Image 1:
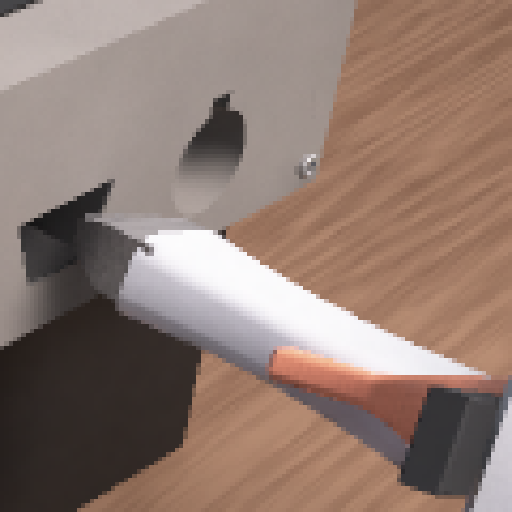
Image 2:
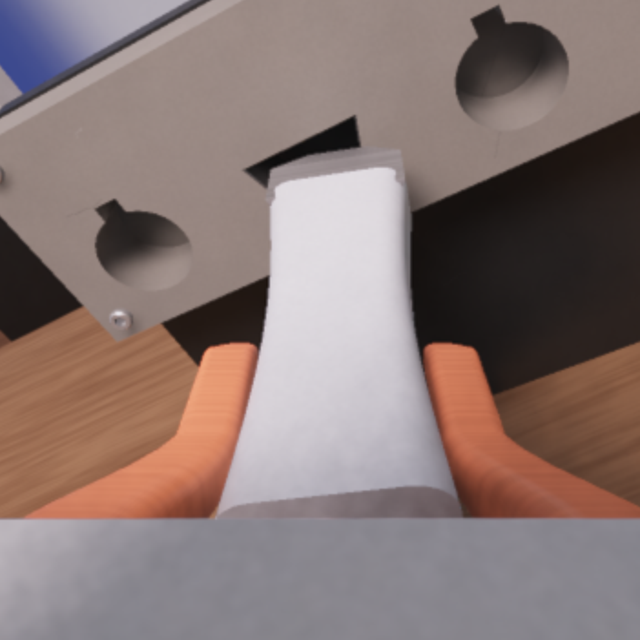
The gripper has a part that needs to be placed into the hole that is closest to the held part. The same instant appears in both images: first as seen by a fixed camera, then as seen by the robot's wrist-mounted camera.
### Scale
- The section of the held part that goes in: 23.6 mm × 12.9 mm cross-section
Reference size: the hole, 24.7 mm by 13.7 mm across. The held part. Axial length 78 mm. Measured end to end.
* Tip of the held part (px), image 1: (92, 232)
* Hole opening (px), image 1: (62, 237)
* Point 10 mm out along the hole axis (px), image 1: (105, 259)
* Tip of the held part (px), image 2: (341, 165)
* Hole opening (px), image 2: (315, 171)
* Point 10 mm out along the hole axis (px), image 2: (314, 196)
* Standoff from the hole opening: 0.0021 m
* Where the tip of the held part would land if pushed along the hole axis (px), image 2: (341, 160)
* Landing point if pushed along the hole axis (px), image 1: (83, 227)
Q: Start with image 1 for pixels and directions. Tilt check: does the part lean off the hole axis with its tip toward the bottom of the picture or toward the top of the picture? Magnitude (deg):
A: Up, 1°
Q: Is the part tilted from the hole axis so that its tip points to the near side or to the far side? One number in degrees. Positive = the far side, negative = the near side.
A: 1
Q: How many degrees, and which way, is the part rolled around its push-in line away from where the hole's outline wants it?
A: 18° clockwise.
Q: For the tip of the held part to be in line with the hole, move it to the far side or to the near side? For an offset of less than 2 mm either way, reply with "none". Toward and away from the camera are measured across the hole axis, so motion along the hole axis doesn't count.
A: Near side
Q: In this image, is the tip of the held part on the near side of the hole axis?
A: No
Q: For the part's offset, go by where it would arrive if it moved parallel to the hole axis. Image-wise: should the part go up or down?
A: Down
